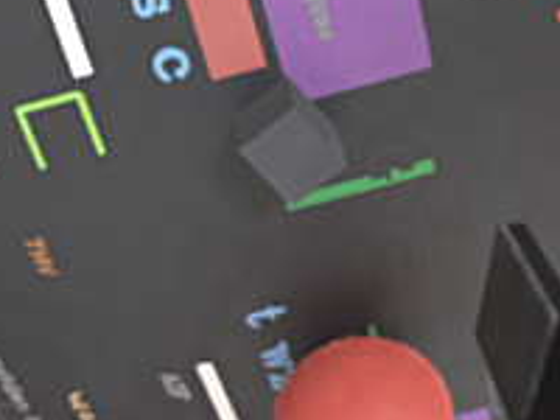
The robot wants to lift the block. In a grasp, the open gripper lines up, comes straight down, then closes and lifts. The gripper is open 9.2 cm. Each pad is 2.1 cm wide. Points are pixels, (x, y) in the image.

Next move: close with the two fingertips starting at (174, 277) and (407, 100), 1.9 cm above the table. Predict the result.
It's held firmly, and lifts cleanly.
